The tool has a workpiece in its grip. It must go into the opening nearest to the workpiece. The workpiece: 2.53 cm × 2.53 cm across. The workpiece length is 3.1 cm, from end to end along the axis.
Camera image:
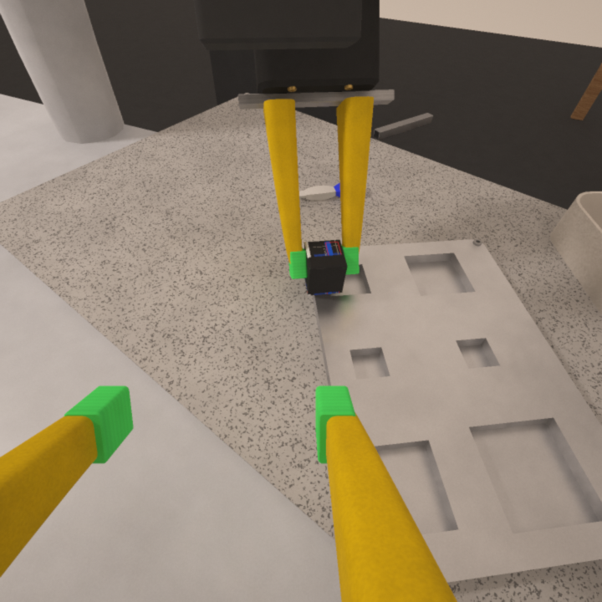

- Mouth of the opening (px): [347, 279]
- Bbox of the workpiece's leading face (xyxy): [304, 268, 340, 295]
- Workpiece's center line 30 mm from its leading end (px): [325, 253]
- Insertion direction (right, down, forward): [-0.02, 0.63, 0.78]
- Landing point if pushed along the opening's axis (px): [321, 282]
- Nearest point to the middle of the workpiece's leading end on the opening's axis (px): [347, 278]
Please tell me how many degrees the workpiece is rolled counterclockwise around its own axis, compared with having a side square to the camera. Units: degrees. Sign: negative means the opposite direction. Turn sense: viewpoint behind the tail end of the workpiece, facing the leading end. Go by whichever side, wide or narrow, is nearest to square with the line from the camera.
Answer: 15
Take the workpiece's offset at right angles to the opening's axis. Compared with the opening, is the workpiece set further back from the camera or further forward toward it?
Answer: Further forward
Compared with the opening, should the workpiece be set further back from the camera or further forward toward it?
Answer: Further back
